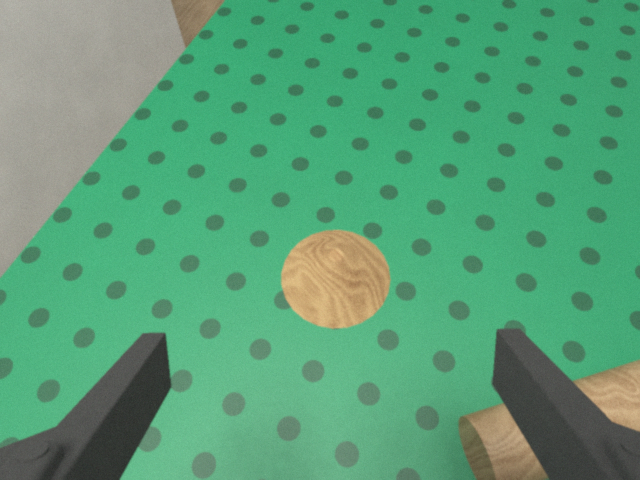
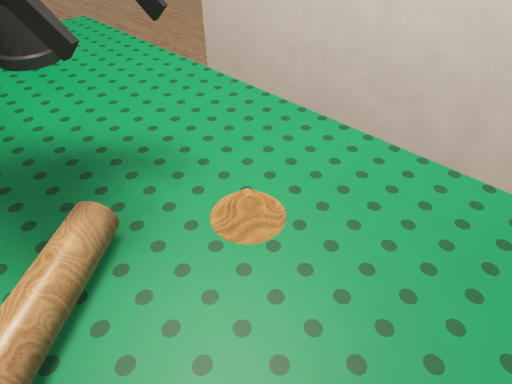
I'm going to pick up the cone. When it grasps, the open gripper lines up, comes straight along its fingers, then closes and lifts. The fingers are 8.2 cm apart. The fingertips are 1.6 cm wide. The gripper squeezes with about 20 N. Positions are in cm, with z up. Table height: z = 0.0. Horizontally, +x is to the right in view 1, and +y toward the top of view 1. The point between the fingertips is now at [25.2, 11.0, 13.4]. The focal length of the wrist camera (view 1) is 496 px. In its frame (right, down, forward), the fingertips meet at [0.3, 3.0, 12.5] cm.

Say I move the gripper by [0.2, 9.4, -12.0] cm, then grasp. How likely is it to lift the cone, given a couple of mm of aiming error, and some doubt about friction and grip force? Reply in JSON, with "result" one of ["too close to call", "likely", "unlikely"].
{"result": "unlikely"}

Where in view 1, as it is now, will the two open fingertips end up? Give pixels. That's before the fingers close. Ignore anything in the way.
[259, 256] and [406, 254]

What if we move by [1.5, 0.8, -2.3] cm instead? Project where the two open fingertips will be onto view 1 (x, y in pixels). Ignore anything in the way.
[244, 357] and [518, 354]

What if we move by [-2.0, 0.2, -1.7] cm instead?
[118, 371] and [406, 368]

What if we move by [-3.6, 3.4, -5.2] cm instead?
[128, 311] and [343, 309]

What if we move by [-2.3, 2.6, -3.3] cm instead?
[142, 313] and [384, 310]
